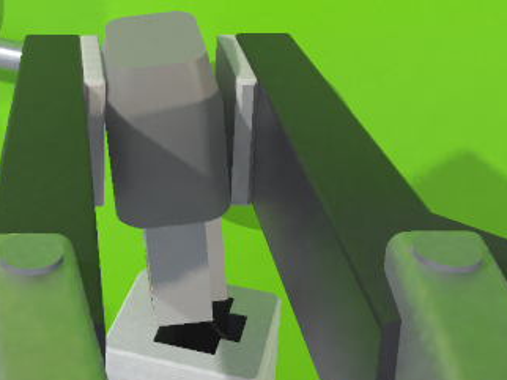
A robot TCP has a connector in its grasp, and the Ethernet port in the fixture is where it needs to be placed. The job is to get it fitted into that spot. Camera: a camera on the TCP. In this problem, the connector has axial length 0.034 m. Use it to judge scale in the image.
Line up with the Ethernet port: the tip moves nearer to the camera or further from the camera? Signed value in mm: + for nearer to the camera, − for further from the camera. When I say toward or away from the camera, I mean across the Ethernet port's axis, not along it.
2
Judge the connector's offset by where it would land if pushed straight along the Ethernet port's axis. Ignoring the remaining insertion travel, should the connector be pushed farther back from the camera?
No.
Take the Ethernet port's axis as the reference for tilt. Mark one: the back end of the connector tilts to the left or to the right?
left
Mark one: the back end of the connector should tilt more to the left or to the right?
right
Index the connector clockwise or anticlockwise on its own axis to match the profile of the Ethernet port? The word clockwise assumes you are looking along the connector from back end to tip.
Clockwise
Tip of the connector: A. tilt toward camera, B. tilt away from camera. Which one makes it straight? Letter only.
A
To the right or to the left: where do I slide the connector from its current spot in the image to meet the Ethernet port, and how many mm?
To the right, 2 mm
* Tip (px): x=178, y=292
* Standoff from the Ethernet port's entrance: 2 mm
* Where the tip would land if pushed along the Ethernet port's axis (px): x=177, y=309
